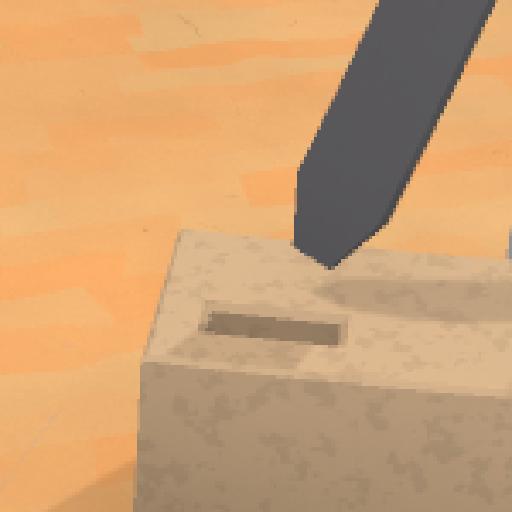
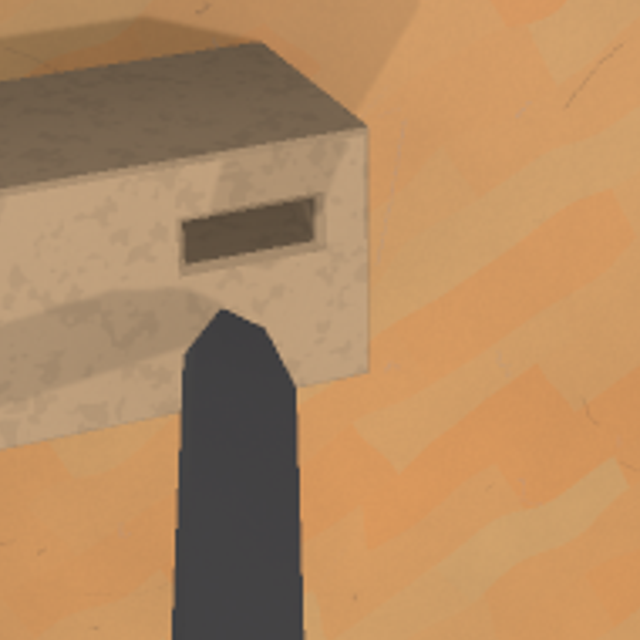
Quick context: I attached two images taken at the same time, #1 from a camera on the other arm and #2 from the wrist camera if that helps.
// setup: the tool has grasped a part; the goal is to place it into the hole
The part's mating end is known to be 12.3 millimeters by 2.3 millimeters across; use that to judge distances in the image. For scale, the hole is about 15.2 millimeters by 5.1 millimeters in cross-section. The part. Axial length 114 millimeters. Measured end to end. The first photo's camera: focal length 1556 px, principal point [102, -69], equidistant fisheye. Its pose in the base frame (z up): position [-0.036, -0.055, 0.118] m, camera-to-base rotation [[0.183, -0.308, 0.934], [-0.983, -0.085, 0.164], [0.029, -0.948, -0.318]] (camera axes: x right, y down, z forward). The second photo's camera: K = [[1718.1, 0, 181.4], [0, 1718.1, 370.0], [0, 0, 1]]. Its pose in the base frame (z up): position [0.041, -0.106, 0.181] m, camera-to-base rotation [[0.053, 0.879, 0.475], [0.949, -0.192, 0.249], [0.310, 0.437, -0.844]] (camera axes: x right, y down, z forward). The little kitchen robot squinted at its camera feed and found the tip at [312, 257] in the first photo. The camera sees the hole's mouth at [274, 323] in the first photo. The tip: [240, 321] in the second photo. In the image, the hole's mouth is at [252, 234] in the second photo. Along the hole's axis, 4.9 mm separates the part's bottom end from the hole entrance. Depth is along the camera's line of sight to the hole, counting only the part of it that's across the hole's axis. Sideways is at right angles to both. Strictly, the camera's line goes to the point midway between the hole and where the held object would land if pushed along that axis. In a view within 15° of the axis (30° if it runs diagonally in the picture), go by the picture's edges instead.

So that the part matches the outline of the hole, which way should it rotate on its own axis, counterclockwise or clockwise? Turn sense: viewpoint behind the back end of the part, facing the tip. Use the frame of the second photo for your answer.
Counterclockwise
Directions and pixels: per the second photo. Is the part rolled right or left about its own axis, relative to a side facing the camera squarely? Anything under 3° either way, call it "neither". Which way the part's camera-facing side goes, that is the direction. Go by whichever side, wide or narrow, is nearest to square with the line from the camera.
Right
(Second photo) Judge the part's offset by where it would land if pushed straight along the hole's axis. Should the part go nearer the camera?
Yes
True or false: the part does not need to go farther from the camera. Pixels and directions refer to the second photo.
True
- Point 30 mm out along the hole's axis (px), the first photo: [295, 86]
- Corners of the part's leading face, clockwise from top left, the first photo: [292, 246], [296, 245], [332, 268], [328, 269]
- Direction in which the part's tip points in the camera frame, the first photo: [-0.40, 0.91, 0.13]
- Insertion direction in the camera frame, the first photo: [-0.03, 0.95, 0.32]
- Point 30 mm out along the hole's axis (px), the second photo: [364, 353]
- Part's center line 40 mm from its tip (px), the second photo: [239, 609]
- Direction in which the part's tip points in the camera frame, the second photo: [0.03, -0.67, 0.74]
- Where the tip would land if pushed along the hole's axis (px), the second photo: [225, 302]
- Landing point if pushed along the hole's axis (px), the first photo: [308, 292]
